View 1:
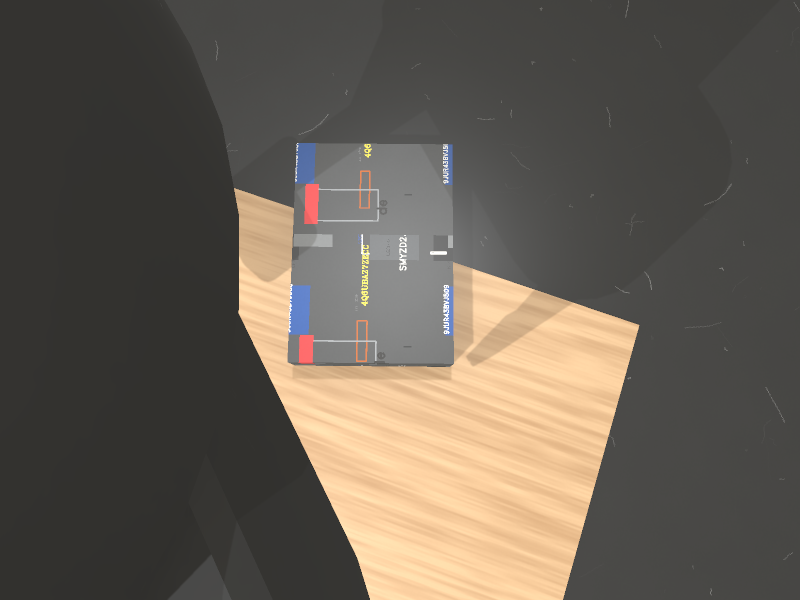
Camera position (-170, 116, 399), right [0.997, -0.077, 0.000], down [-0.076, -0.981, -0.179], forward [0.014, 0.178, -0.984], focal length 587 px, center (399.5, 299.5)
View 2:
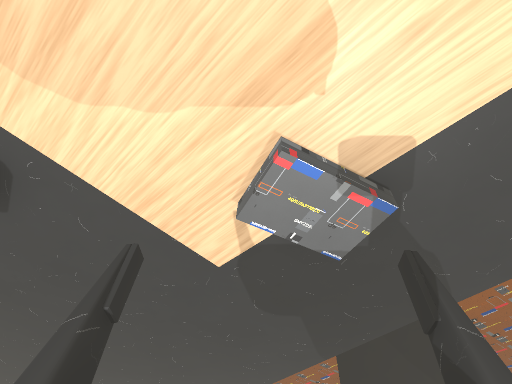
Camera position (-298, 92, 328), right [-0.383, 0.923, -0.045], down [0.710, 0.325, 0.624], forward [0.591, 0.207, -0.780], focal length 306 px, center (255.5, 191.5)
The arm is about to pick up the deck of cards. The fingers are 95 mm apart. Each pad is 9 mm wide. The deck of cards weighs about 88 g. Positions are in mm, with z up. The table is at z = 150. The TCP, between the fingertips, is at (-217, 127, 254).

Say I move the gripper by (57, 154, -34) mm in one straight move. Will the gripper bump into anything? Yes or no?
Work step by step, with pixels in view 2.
Path of the gripper's tip: (268, 253) to (445, 330)
Height above the table: 104 mm to 71 mm
Nothing is in the way.
Answer: No
